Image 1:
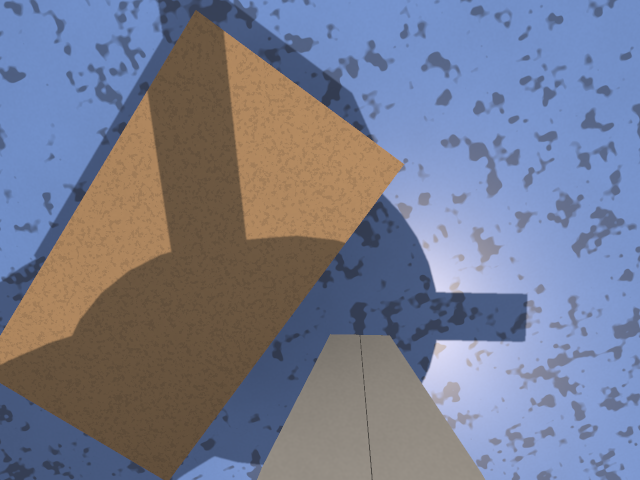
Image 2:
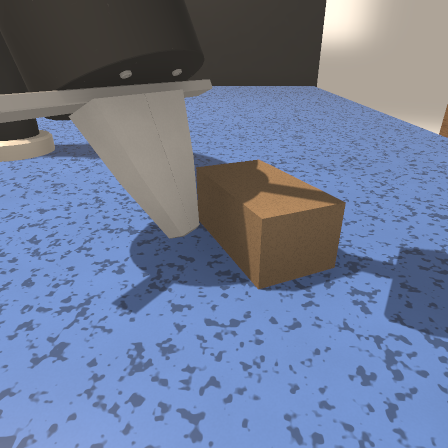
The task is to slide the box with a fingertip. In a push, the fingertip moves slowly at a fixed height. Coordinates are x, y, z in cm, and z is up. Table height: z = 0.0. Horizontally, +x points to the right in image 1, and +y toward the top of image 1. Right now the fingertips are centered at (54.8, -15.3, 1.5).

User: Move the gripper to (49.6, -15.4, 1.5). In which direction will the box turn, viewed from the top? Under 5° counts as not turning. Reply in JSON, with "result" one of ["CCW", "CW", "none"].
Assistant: {"result": "CW"}

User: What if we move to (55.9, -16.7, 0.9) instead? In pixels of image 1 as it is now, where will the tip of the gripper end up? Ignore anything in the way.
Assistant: (395, 382)
